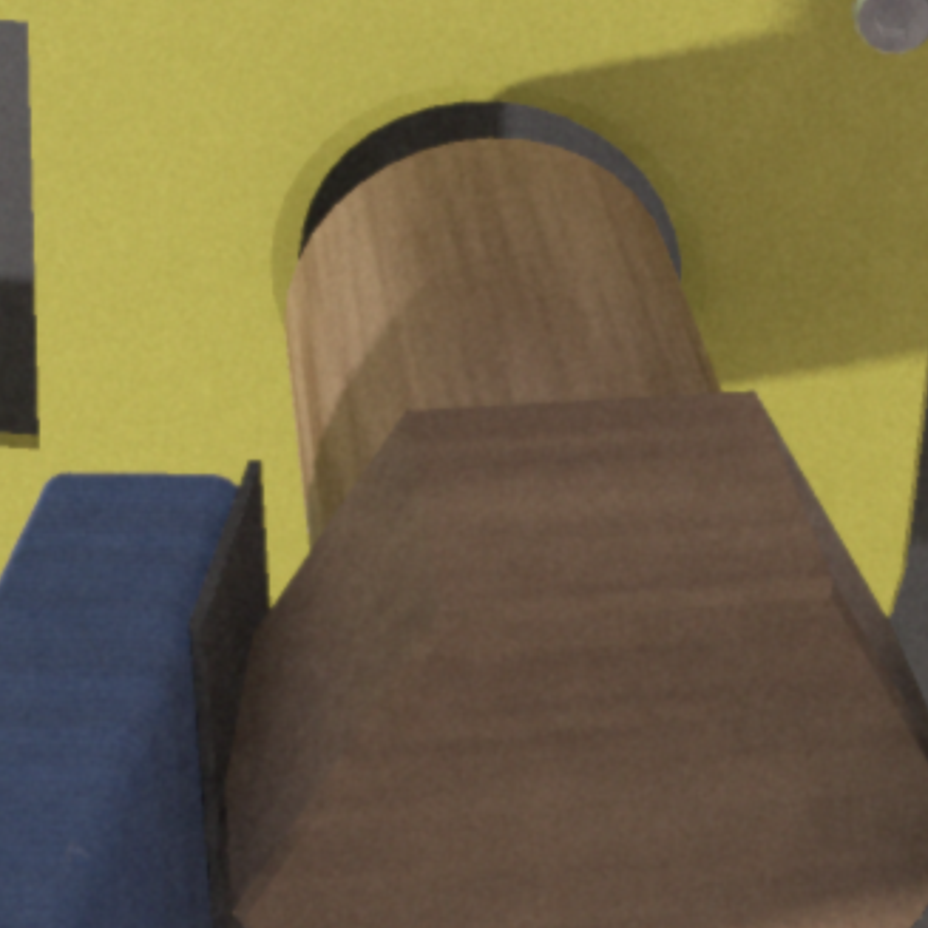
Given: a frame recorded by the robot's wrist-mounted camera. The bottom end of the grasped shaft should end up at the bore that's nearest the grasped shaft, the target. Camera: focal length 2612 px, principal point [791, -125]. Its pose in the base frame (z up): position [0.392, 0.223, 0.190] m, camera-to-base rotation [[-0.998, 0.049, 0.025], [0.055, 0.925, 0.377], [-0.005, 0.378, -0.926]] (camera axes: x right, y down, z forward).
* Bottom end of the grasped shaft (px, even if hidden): [478, 298]
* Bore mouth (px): [488, 278]
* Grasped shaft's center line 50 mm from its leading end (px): [600, 788]
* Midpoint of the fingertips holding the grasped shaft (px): [603, 644]
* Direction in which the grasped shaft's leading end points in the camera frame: [-0.23, -0.36, 0.90]
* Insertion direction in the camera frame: [0.00, -0.38, 0.93]
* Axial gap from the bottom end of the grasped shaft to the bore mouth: 5 mm
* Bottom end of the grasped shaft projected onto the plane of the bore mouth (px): [486, 262]
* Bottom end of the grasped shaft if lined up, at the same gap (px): [480, 314]

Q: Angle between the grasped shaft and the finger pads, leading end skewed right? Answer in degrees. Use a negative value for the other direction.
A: -14

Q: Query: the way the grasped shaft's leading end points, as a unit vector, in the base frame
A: [0.24, 0.00, -0.97]

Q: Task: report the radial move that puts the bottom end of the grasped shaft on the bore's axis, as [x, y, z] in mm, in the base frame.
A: [0.0, 1.3, 0.0]

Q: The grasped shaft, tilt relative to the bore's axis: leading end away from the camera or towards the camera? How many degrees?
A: Away, 4°

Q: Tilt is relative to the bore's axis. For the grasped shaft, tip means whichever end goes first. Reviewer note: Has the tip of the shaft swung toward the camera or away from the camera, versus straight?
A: The tip has swung 4° away from the camera.

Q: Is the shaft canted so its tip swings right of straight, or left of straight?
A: Left

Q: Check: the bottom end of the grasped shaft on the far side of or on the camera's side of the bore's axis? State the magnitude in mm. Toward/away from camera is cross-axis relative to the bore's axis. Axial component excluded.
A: Camera's side, 1 mm
